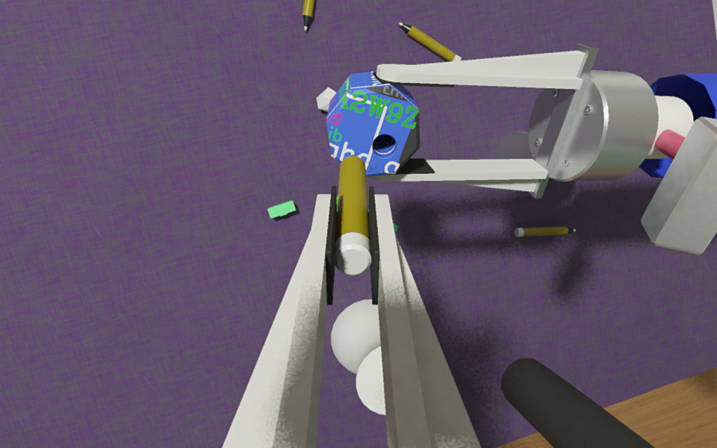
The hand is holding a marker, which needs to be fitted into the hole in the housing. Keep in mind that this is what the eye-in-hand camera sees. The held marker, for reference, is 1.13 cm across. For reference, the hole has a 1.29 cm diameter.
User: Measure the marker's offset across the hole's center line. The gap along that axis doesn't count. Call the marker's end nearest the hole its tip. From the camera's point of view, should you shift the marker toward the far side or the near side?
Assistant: The far side

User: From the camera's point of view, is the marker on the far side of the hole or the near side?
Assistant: The near side

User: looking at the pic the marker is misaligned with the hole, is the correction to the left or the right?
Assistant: to the right

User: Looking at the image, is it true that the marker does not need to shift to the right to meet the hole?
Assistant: No

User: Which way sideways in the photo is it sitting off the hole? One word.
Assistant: left
